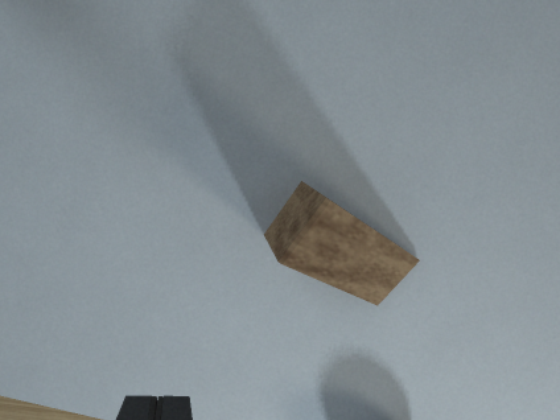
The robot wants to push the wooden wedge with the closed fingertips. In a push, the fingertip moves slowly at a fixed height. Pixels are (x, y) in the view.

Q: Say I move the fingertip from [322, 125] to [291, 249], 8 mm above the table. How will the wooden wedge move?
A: It slides, and turns counterclockwise by about 35° (seen from above).
